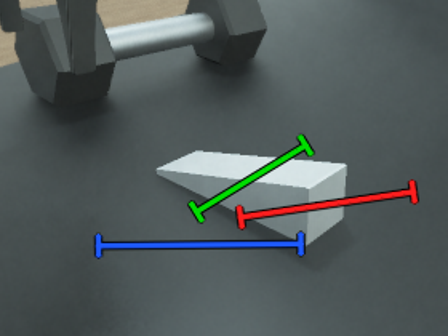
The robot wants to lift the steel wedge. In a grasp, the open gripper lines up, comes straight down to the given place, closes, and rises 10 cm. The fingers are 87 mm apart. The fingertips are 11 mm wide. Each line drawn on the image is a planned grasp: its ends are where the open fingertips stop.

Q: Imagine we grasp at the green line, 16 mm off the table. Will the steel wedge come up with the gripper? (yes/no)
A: yes
